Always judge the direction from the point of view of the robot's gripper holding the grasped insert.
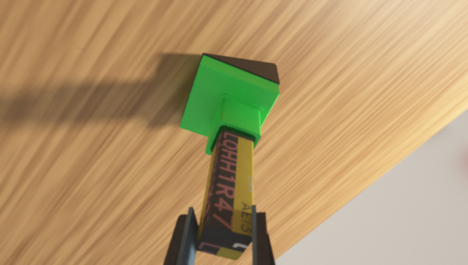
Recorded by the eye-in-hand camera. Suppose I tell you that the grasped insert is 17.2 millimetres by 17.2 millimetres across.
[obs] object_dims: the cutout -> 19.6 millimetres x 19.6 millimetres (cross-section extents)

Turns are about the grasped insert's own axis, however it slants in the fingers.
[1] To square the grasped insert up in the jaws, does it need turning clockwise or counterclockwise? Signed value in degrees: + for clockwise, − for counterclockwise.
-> -27.3
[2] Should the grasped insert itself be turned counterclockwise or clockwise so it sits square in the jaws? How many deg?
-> 27.3° counterclockwise
